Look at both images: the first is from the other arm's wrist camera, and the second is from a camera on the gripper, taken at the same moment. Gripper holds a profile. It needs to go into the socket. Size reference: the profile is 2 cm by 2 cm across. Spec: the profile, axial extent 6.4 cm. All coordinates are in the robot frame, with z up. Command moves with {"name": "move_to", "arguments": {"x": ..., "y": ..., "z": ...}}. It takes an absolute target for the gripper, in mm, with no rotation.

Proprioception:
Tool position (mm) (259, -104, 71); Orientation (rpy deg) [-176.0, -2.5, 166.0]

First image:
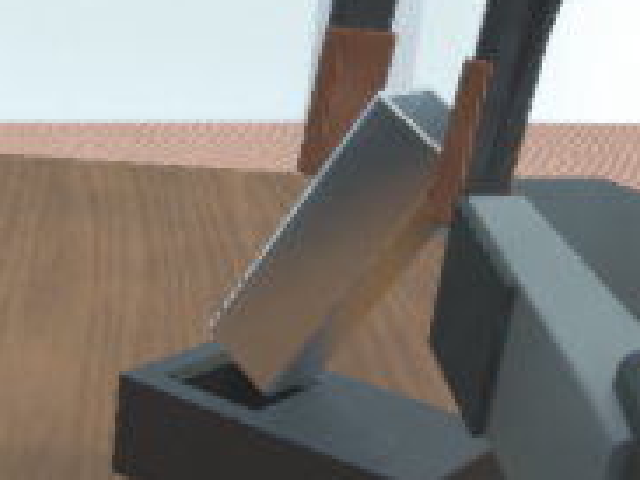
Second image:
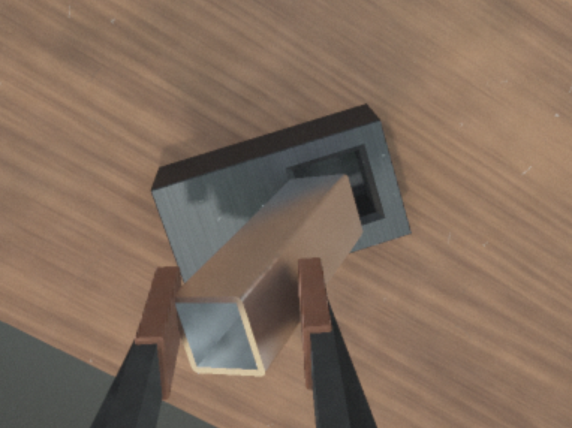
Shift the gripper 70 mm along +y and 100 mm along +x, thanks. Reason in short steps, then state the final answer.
Now at (259, -104, 71)
Move by (100, 70, 0)
x: 259 + 100 = 359
y: -104 + 70 = -34
z: 71 + 0 = 71
So: {"name": "move_to", "arguments": {"x": 359, "y": -34, "z": 71}}
